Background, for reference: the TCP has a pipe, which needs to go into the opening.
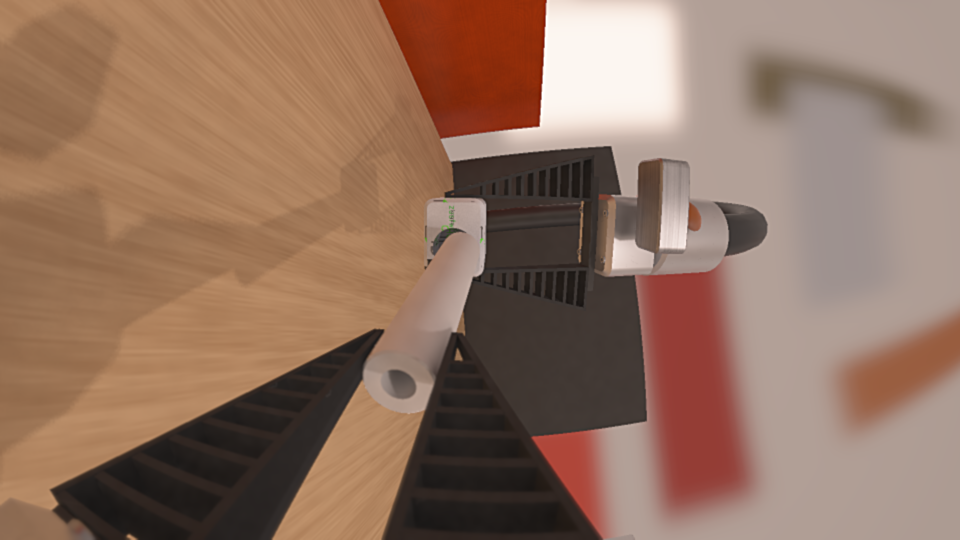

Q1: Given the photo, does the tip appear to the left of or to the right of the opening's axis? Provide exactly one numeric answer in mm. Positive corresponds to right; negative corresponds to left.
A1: +5.1

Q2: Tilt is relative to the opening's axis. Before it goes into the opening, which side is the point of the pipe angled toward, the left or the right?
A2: It's angled toward the right.

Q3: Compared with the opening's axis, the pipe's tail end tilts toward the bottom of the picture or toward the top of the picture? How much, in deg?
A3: Down, 7.7°

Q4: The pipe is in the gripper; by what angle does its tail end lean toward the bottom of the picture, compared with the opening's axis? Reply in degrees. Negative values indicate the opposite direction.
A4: +7.7
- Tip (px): [461, 250]
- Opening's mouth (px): [453, 248]
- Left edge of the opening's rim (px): [432, 248]
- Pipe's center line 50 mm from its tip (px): [447, 279]
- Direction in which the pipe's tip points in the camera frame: [0.09, -0.33, 0.94]
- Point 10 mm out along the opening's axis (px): [451, 251]

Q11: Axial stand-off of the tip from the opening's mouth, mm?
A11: Hard to tell when looking along the axis: about 0 to 11 mm. A look from the side would help.
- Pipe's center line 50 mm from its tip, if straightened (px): [452, 266]
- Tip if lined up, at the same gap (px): [452, 249]
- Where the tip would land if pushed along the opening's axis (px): [461, 250]
